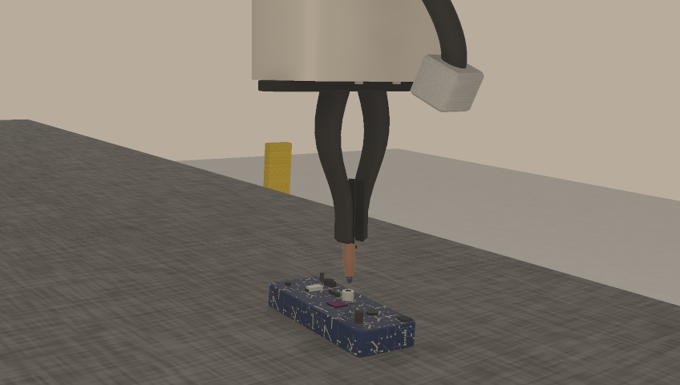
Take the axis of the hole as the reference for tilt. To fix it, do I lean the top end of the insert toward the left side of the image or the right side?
Right side
